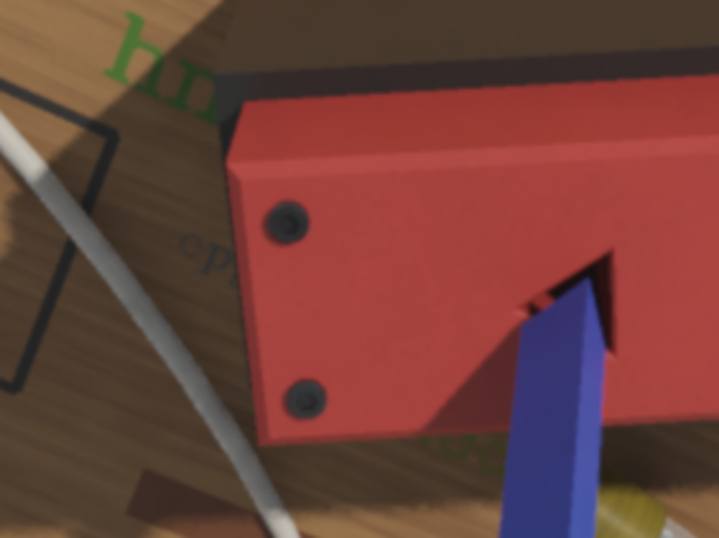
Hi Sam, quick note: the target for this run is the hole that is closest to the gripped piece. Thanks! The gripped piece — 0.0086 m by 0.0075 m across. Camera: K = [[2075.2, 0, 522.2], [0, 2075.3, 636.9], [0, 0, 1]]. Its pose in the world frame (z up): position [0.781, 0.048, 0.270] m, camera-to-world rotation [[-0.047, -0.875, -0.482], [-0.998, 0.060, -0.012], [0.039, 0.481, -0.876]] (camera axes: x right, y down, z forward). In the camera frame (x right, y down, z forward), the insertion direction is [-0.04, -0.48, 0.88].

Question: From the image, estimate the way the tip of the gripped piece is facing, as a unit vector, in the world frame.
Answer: [0.25, -0.11, -0.96]
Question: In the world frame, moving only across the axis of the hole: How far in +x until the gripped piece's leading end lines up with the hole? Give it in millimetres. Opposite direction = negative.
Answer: 0.3
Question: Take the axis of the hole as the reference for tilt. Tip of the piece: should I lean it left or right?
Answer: Left.
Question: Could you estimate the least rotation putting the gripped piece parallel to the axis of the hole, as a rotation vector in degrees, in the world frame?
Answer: [7, 14, 0]
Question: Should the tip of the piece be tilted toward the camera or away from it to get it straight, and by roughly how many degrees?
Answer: Away from the camera, 13.4°
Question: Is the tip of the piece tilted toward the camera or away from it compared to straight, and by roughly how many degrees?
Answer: Toward the camera, 13.4°
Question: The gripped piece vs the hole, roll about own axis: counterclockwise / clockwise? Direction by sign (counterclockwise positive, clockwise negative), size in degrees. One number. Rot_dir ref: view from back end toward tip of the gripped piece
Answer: 9.6
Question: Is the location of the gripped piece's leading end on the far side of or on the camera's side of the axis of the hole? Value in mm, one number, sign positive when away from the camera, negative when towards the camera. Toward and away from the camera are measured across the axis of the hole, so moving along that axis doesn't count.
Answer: 0.2
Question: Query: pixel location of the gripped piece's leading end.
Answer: (571, 318)
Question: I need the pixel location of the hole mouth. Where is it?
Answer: (580, 306)
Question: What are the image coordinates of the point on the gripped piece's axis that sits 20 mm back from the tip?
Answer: (561, 445)
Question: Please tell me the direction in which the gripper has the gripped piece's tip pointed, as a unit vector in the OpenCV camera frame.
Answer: [0.06, -0.69, 0.72]
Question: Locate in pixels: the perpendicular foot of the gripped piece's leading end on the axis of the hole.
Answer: (582, 314)
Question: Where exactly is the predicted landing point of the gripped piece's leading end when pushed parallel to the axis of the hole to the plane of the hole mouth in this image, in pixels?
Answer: (570, 310)
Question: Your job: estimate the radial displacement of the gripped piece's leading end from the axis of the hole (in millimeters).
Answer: 1.0
